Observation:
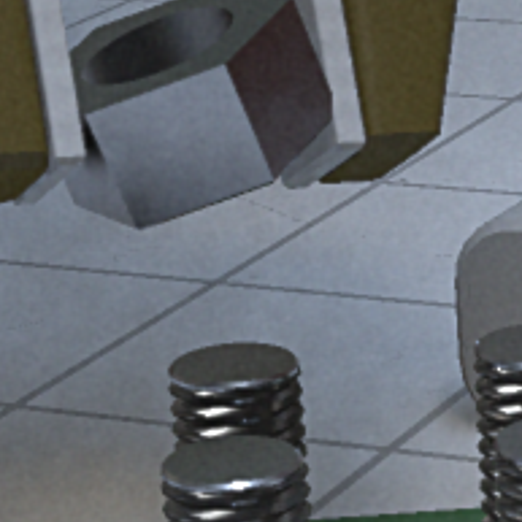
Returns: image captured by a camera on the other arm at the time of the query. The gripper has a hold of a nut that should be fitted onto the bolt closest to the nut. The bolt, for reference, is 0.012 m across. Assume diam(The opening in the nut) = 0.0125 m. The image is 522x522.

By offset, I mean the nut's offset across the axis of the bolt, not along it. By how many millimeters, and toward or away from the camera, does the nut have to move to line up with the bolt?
1.4 mm toward the camera.
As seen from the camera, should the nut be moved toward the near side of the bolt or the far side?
near
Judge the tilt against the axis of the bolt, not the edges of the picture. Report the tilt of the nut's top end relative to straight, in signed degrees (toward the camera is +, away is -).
+6°
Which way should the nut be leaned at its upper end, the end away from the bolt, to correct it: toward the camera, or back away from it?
Back away from it
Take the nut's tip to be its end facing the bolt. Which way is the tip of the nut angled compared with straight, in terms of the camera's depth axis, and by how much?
Away from the camera, 6°
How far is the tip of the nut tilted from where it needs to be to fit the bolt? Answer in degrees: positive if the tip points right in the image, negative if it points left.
+18°
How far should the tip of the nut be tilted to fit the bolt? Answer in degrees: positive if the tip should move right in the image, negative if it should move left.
-18°
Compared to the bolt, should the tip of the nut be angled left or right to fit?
Left.
